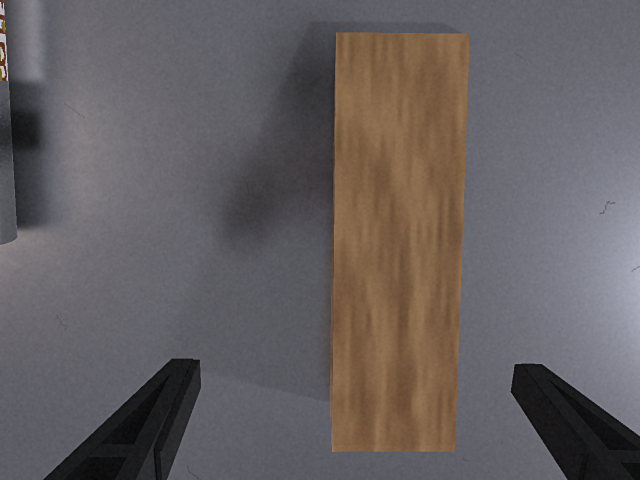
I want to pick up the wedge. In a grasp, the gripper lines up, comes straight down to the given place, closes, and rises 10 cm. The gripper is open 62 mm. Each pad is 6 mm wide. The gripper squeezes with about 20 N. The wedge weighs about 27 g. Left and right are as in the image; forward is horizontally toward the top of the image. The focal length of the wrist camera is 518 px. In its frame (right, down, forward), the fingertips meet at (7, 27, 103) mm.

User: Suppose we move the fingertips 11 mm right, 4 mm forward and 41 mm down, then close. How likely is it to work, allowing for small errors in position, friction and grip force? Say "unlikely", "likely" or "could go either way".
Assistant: likely
